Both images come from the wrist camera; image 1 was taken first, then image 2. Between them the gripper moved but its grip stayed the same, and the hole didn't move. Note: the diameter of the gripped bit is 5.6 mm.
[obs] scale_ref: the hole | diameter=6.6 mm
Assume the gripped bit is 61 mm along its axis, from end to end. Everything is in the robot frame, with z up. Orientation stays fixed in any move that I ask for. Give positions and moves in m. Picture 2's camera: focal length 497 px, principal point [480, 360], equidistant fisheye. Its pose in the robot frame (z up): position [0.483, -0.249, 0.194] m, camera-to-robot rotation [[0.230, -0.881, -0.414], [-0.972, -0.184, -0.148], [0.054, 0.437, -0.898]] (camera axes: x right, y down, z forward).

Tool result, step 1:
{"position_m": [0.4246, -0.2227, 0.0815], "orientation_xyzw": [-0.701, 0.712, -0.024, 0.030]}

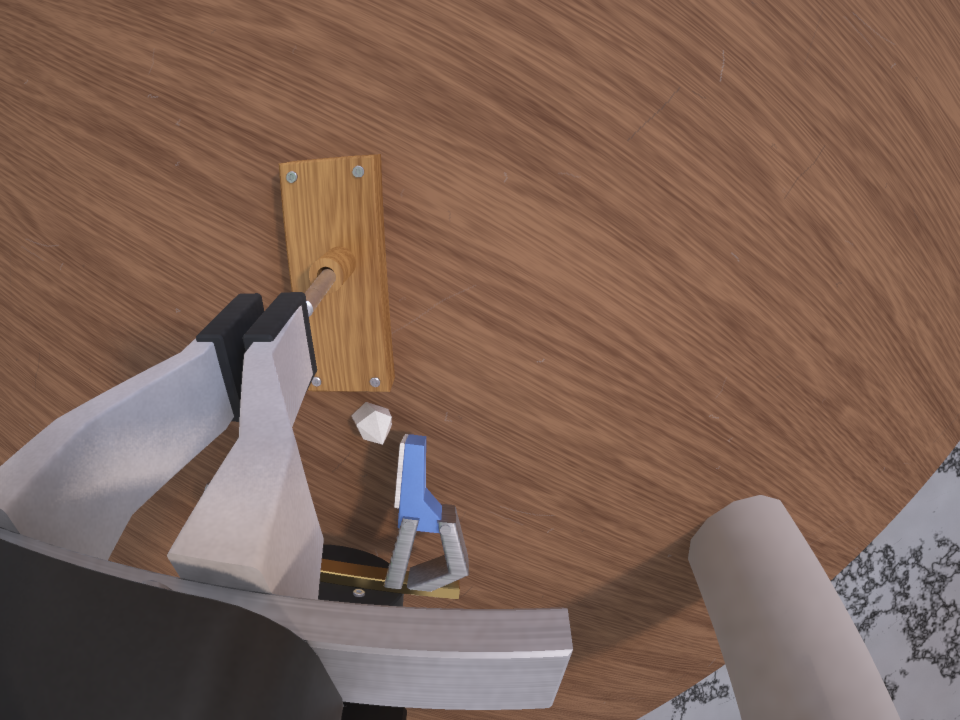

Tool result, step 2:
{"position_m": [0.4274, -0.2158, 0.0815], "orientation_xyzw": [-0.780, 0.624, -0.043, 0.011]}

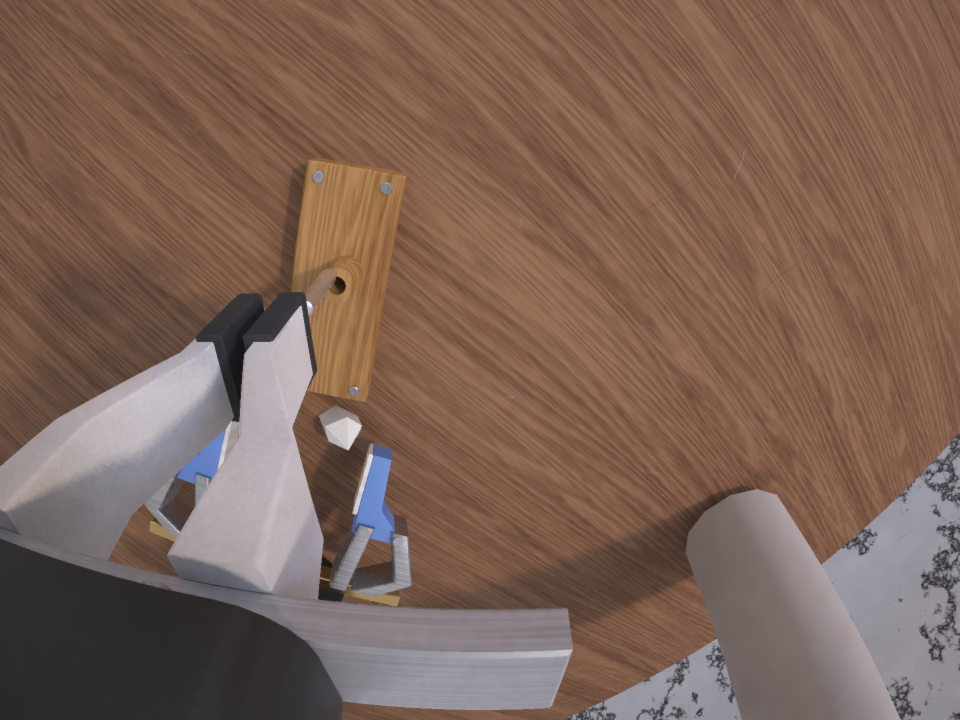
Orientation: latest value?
[-0.780, 0.624, -0.043, 0.011]
